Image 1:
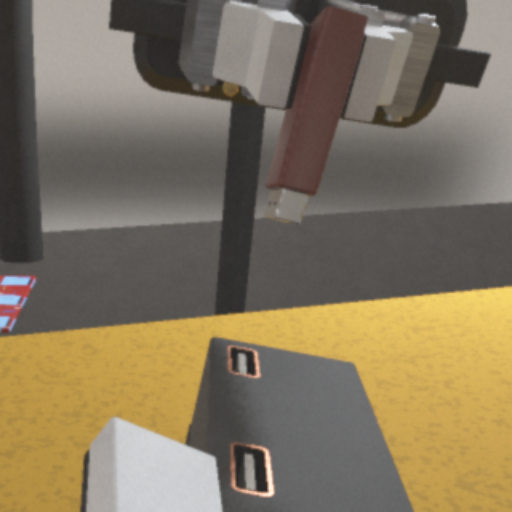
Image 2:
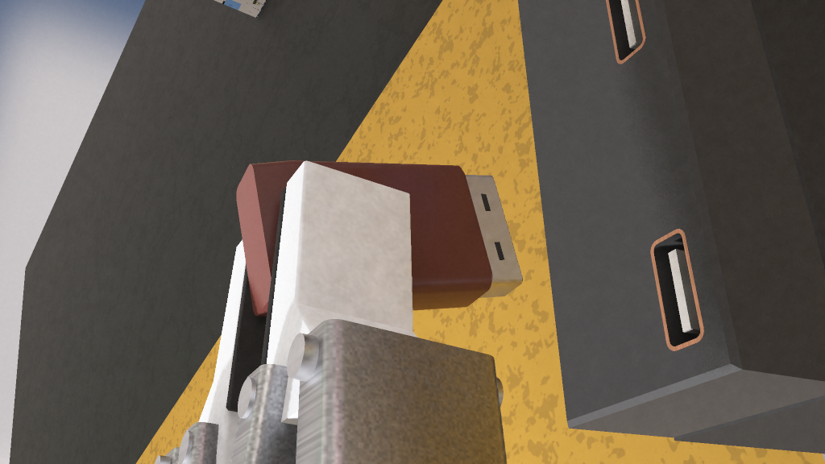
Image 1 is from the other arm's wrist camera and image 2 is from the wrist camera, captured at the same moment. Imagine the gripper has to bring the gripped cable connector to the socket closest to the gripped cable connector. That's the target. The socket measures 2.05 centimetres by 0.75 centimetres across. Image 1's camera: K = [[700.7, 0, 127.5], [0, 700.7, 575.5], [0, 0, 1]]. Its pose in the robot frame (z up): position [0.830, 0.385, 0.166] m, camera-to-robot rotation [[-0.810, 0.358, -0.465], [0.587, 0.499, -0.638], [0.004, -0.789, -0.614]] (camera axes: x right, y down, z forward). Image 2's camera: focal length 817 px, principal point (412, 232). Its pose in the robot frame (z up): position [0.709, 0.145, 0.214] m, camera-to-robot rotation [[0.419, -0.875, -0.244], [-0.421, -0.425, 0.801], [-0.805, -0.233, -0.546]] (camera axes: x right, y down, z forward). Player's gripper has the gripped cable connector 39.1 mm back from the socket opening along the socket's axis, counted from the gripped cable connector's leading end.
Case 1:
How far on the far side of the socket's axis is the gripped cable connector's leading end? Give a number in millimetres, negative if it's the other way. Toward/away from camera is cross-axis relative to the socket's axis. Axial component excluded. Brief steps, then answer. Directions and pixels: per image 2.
Image 2: tip at (498, 235), socket at (676, 289)
Image 1: tip at (281, 220), socket at (243, 361)
Let g be the gap along the axis, d the offset away from image 2's camera, and s the offset downward in image 2
s ≈ -3.1 mm
In image 2 it looks 29.1 mm out along the axis: 0.72 g + 0.7 d + 0.01 s = 29.1
In image 1 it looks 35.6 mm out along the axis: 0.94 g - 0.13 d + 0.31 s = 35.6
Solving: g = 39.1 mm, d = 1.4 mm
Final answer: +1.4
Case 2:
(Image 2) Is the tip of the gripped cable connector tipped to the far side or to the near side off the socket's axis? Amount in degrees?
3° to the far side
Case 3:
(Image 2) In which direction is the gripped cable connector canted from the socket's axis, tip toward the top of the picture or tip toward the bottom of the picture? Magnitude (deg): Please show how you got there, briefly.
Tip at (498, 235)
30 mm back along its center line: (330, 238)
If it were straight, that would be at (330, 200)
The difference has a component of 37.1 px toward the bottom of the picture
At about 6.7 px/mm, that's 37.1 / 6.7 = 5.5 mm
Its tail end leans asin(5.5 / 30) = 11° that way, so its tip points toward the top of the picture
Final answer: 11° up
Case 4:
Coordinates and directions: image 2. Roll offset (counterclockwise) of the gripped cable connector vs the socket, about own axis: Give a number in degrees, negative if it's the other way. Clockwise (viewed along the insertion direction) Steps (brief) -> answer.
Across its tip, its midline runs from (483, 183) to (514, 290)
Matched to the socket, that would run from (484, 182) to (512, 291)
So it's rolled about 2° counterclockwise
Final answer: +2
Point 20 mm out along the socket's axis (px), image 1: (261, 292)
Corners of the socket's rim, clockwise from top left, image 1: (230, 346), (254, 351), (257, 376), (231, 372)
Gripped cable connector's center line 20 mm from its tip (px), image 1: (306, 130)
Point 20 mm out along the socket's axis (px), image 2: (591, 272)
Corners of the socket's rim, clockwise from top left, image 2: (652, 246), (681, 231), (701, 336), (671, 348)
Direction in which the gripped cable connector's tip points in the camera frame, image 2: [0.88, -0.01, 0.47]
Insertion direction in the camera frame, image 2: [0.88, 0.18, 0.44]
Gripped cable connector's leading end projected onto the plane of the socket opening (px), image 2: (673, 271)
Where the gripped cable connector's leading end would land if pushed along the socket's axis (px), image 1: (243, 365)
